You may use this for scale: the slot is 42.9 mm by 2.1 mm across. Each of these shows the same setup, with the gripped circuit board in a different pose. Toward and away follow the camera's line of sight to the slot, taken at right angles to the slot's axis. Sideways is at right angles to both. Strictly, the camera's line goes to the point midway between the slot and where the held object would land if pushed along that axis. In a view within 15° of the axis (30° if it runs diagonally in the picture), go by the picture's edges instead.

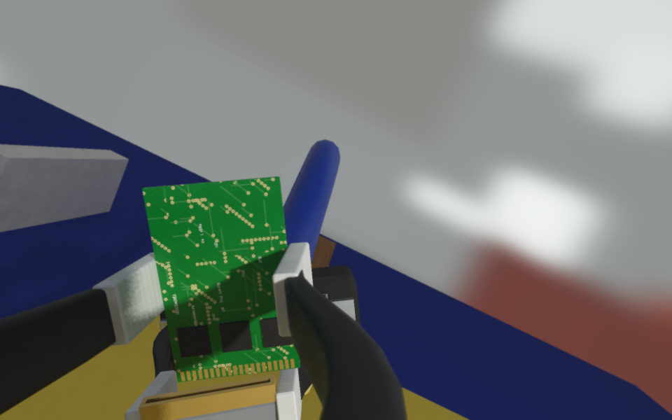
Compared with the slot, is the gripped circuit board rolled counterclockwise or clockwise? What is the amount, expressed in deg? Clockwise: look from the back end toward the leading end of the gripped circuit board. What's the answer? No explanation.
Clockwise, 5°
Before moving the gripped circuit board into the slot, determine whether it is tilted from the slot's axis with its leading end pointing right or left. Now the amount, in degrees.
0°
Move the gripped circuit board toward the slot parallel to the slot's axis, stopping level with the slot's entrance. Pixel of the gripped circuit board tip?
(242, 388)
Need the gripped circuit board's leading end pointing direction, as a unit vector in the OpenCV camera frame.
[0.08, 0.98, 0.20]

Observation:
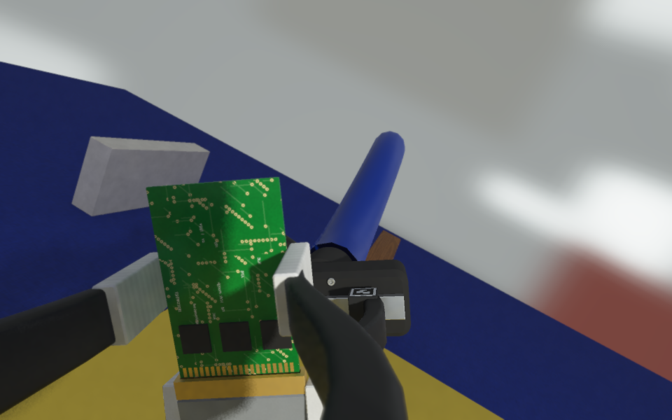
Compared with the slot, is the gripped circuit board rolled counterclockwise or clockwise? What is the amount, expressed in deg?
0°
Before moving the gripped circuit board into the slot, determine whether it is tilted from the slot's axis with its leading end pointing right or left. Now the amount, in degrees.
0°
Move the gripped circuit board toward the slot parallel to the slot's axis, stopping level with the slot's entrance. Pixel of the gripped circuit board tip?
(240, 374)
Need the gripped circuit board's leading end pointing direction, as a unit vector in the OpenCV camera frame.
[0.08, 0.98, 0.20]
